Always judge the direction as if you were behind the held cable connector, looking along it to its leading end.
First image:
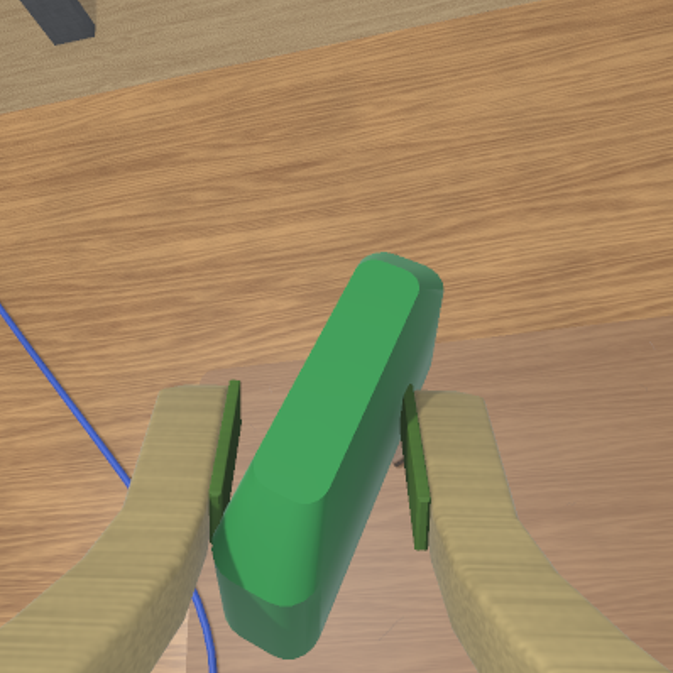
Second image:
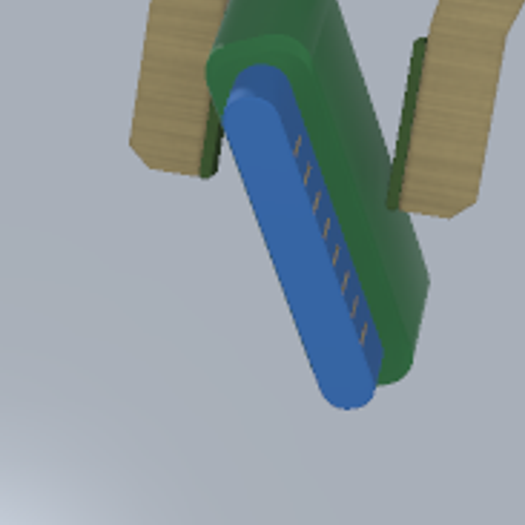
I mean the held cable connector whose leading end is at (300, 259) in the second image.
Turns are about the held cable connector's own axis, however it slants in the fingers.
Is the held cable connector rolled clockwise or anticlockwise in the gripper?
Clockwise
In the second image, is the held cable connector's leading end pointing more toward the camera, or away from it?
Toward
